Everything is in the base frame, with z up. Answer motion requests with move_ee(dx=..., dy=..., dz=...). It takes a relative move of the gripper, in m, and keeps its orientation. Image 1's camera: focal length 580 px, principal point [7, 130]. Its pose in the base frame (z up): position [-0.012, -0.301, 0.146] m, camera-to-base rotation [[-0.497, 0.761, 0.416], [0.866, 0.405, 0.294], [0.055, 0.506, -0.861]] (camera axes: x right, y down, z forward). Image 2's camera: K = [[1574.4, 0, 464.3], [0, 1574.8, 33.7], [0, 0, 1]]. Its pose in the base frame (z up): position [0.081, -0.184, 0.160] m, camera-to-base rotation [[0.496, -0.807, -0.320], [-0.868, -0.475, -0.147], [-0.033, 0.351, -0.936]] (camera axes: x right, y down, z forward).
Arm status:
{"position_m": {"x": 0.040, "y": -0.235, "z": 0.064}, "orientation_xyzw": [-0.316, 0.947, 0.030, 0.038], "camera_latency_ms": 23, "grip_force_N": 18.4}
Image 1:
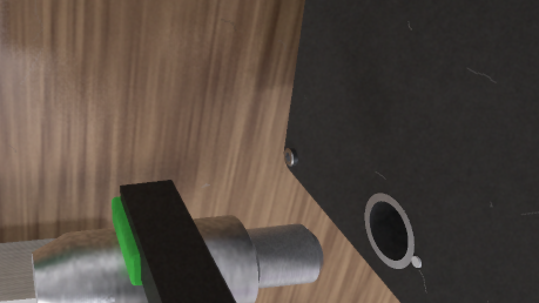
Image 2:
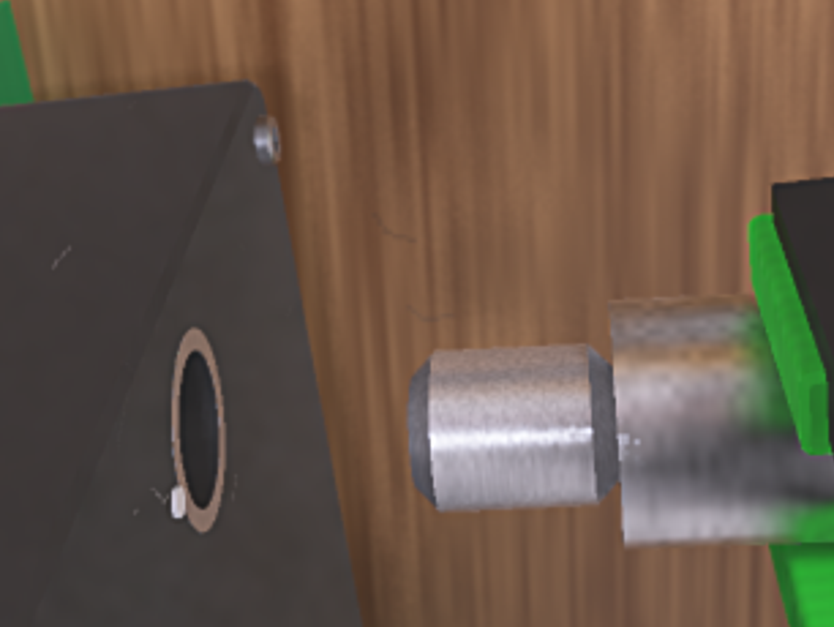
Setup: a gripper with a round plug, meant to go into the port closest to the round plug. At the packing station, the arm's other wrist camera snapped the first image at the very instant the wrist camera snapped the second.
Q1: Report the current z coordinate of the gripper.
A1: 0.064 m

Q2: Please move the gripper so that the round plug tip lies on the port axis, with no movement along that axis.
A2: move_ee(dx=0.000, dy=0.000, dz=-0.003)

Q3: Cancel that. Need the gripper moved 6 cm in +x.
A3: move_ee(dx=0.060, dy=0.000, dz=0.000)

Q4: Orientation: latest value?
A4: [-0.316, 0.947, 0.030, 0.038]
